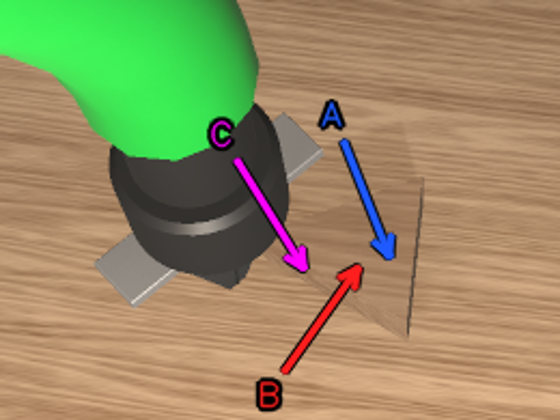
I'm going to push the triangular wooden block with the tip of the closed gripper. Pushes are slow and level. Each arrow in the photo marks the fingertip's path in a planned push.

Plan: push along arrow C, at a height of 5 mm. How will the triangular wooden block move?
It slides, and turns counterclockwise by about 25° (seen from above).
